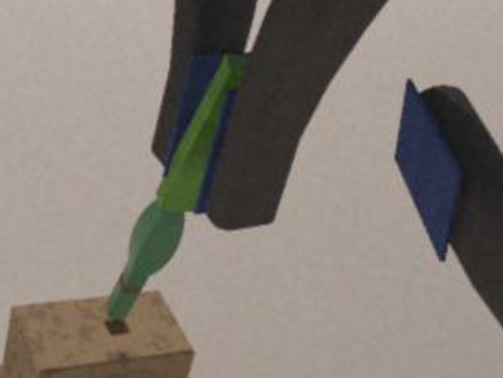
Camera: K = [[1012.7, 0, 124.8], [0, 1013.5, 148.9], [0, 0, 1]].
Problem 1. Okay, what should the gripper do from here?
Swing the gripped component's rear end 9° left and 15° to the far side, pivoting on its tip. Roll it 10° counterclockwise, as seen from its rear end. Shift the gripped component 1.0 mm right and 2.0 mm to the far side. Then slide it straight in.
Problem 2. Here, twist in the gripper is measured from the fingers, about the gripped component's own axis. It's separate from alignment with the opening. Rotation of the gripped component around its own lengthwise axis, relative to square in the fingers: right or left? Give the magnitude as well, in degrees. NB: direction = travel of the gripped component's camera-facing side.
Can't tell exactly from this view: somewhere between 44° left and 10° left. A closer look or another angle would help.
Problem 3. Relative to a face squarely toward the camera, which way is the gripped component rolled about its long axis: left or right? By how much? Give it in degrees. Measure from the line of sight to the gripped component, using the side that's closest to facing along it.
Can't tell exactly from this view: somewhere between 7° right and 41° right. I'd look again from closer, or from another side.
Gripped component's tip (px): (115, 310)
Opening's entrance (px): (117, 326)
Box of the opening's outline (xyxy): [102, 318, 131, 335]
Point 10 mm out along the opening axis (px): (125, 289)
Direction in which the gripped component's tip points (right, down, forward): [-0.29, 0.64, 0.71]
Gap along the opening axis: 5.8 mm
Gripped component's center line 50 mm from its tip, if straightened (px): (166, 96)
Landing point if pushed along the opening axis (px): (110, 332)
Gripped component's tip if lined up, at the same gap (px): (122, 305)
